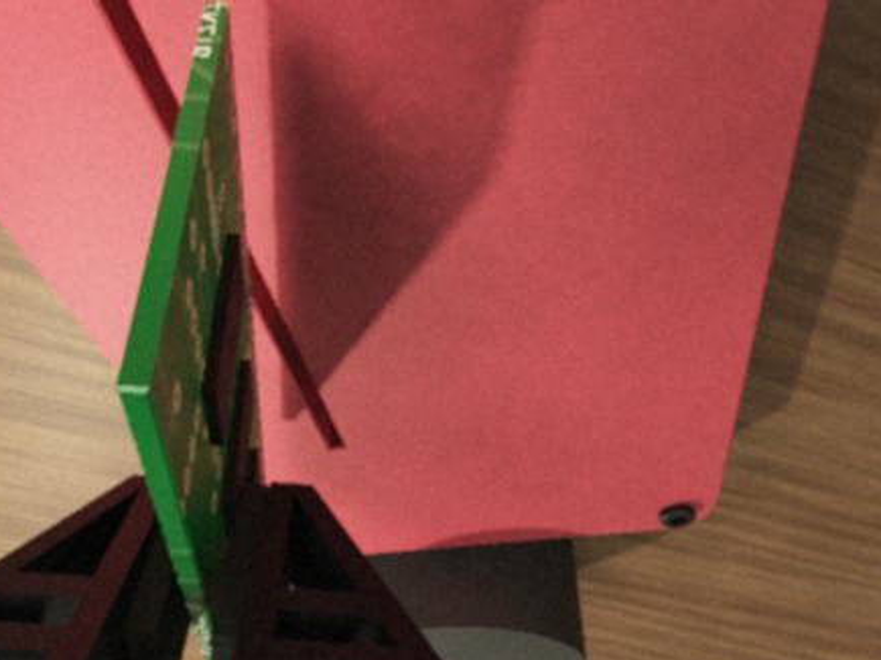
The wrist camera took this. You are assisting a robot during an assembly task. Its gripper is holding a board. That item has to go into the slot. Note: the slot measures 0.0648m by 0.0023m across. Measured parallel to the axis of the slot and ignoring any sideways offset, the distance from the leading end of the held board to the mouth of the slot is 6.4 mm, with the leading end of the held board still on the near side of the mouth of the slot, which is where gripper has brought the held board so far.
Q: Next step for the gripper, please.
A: Turn the board 18° anticlockwise, as seen from its back end. Then push it straight in.
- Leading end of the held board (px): (246, 327)
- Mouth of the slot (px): (253, 281)
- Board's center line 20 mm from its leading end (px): (223, 496)
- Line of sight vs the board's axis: 48°
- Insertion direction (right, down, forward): [0.07, -0.86, 0.51]
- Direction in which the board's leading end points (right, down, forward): [0.07, -0.86, 0.51]
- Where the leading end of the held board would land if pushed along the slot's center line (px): (252, 281)
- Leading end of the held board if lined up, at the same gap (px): (247, 327)
